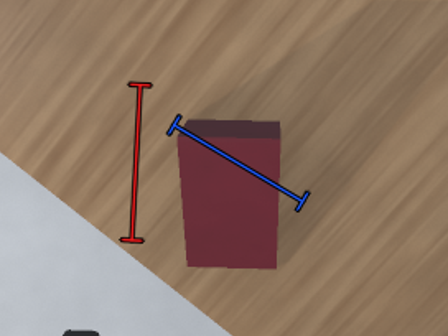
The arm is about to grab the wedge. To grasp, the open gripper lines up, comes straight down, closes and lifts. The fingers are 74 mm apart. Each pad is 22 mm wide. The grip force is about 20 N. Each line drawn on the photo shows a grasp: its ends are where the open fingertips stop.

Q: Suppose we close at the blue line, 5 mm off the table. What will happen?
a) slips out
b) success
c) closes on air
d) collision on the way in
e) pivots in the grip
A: b
